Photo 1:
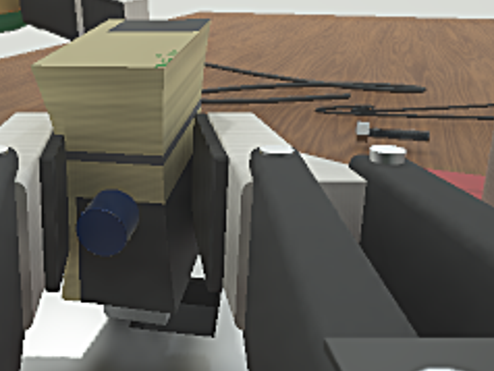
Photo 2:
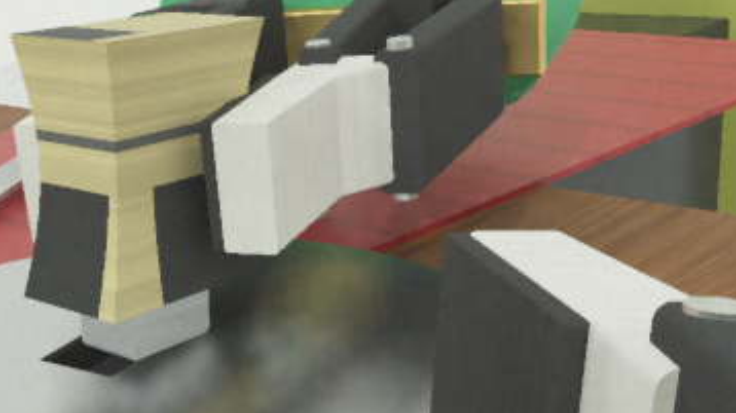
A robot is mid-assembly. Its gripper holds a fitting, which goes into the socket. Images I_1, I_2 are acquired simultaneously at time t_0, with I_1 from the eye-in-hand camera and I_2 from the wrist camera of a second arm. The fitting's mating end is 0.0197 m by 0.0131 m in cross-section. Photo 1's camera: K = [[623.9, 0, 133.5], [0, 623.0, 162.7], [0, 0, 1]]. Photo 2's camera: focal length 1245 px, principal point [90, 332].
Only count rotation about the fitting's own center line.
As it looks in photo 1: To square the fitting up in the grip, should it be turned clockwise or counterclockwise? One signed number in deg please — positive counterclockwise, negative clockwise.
17
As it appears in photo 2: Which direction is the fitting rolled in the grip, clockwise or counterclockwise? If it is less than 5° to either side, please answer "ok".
Clockwise
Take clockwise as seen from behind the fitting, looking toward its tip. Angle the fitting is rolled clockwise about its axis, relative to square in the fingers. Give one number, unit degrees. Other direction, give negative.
17
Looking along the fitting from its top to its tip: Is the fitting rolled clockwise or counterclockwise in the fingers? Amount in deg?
17° clockwise
